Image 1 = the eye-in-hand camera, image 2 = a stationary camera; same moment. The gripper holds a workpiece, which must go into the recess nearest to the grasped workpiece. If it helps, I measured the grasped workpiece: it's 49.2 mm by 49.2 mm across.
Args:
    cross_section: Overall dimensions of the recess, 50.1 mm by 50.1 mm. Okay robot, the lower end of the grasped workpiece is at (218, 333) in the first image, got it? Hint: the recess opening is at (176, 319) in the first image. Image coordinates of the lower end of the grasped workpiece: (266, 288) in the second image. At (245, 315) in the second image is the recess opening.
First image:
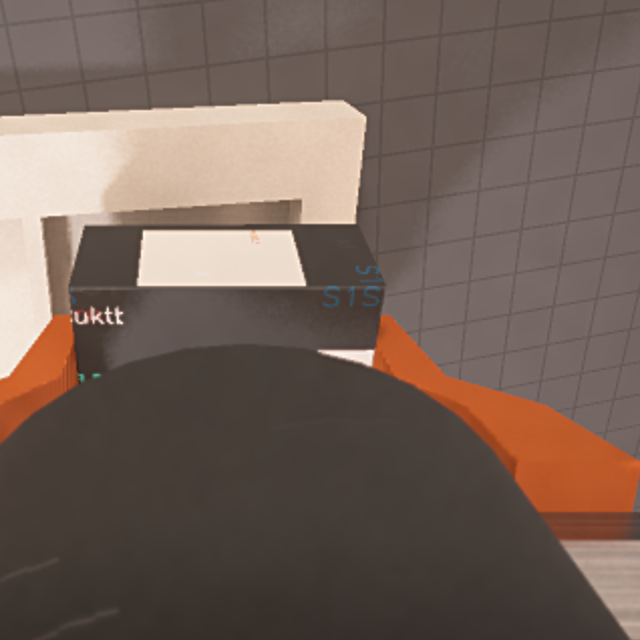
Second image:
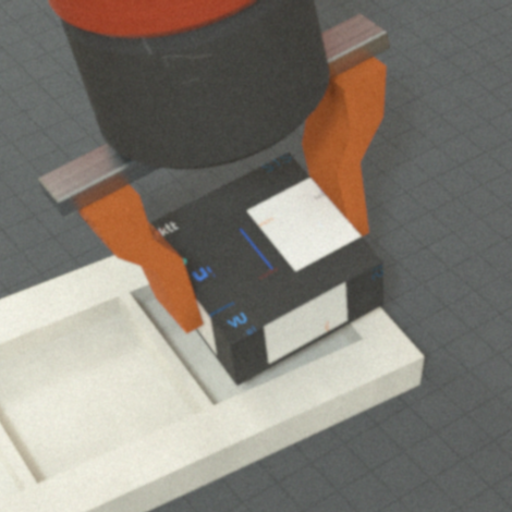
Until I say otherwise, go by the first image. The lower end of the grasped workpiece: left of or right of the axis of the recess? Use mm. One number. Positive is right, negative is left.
7.2
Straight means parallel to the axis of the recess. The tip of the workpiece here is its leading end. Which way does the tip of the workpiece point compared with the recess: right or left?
Right
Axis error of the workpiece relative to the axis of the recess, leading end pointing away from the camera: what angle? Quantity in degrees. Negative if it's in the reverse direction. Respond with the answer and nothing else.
-1
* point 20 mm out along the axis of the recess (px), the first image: (193, 377)
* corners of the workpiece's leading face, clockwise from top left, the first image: (84, 223), (357, 223), (330, 424), (101, 425)
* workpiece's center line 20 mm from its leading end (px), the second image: (261, 246)
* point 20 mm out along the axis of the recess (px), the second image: (246, 267)
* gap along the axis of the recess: 7.3 mm
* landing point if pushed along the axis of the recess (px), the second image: (265, 305)
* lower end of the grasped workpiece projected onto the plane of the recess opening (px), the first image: (211, 314)
